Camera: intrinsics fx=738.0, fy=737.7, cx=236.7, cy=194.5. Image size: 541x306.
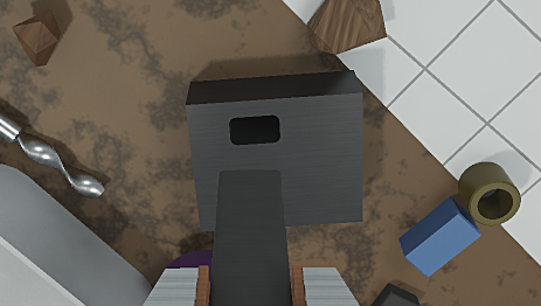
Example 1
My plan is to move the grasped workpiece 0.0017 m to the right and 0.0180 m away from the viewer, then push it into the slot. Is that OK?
No. Turn the grasped workpiece 4° anticlockwise, as seen from its back end. Then make that move, and push it straight in.
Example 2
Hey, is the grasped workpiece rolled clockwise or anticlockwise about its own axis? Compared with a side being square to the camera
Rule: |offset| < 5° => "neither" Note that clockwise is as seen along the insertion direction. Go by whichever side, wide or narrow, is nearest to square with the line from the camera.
neither
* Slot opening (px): (254, 130)
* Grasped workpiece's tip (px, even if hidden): (250, 184)
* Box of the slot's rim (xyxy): [229, 115, 280, 145]
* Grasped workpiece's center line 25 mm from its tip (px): (250, 232)
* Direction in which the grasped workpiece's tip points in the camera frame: [0.01, -0.47, 0.88]
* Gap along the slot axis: 0.0791 m
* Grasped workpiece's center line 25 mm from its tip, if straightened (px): (250, 232)
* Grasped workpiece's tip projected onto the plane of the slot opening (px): (249, 84)
